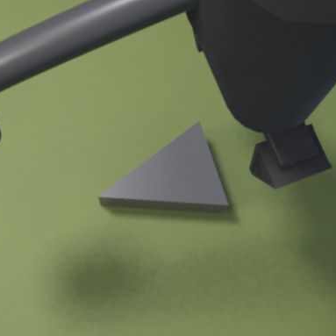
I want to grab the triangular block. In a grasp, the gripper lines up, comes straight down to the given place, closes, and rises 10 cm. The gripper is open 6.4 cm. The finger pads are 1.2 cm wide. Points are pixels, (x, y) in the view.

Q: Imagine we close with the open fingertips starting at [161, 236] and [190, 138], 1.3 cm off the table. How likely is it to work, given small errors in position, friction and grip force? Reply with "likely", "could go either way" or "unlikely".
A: unlikely
